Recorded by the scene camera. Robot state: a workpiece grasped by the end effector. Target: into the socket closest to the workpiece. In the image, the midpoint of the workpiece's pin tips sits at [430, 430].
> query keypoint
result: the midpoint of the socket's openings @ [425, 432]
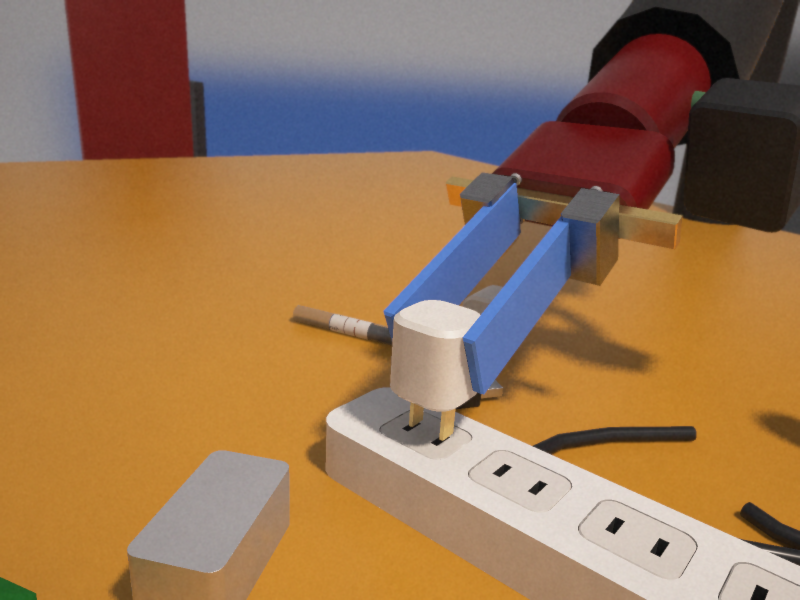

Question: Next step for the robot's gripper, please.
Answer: Roll the workpiece 3° clockwise, as seen from its upper end. Shift the workpiece 2 mm to the left and 2 mm further from the camera. Then guide it straight in.
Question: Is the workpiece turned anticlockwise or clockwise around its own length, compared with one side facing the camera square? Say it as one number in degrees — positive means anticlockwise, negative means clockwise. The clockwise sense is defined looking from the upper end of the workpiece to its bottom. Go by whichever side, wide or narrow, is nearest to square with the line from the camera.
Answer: -32
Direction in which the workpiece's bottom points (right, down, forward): [-0.05, 0.93, 0.35]
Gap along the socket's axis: 2 mm
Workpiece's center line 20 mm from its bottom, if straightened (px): [435, 378]
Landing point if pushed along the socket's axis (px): [430, 435]
